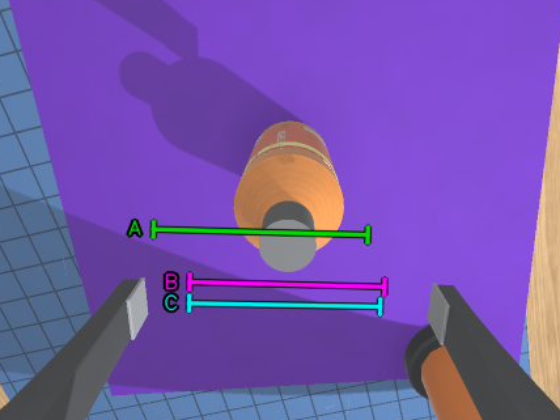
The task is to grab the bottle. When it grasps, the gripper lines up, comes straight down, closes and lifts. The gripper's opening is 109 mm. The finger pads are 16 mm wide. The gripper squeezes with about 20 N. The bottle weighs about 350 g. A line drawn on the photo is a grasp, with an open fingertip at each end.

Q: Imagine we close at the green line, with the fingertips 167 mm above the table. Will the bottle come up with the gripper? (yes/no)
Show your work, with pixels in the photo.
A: Open fingertips: (153, 229) and (367, 234)
Way in: clear.
The fingers overlap it by 12 mm from their tips.
Width at the pads: 28 mm
Once gripped, the pads press on it head-on.
Weight: about 350 g
Center of mass: (289, 182), 2 mm horizontally from the middle of where it's gripped
The pads can hold that.
Answer: yes
